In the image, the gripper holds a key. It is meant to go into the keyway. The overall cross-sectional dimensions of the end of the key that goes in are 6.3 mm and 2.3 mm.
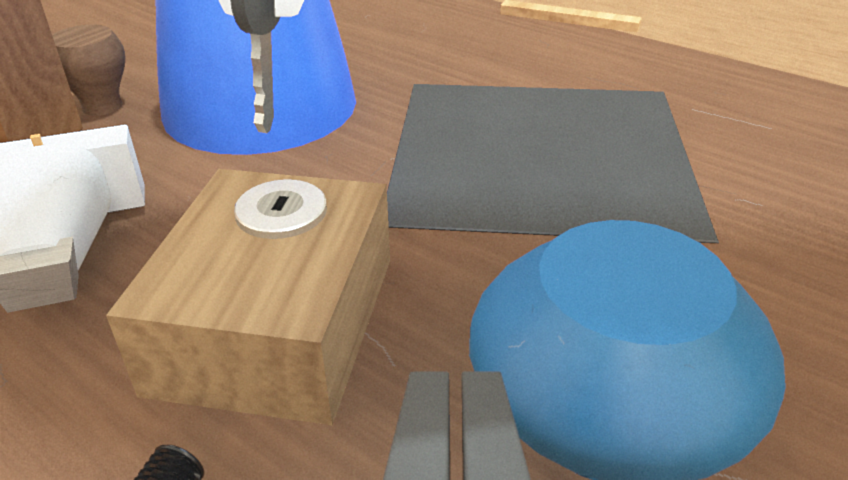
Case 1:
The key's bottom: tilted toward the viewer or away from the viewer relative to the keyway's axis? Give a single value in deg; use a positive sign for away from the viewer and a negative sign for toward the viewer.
-8
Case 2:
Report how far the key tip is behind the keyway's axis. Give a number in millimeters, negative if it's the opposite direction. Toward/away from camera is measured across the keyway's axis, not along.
-0.8
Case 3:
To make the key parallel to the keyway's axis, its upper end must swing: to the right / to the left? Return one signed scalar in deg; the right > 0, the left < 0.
-7
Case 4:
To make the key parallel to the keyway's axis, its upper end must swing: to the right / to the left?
Left
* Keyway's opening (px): (280,203)
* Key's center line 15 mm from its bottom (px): (262,70)
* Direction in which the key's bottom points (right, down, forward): [-0.07, 0.88, 0.47]
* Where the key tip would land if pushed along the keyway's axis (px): (276,205)
